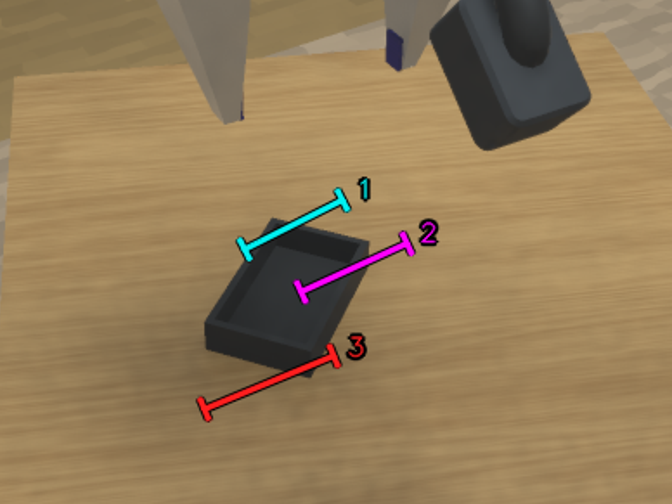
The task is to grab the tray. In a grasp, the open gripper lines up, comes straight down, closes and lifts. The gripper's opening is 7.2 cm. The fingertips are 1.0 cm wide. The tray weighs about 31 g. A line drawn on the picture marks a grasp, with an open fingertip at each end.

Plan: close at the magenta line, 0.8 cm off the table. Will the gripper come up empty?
No
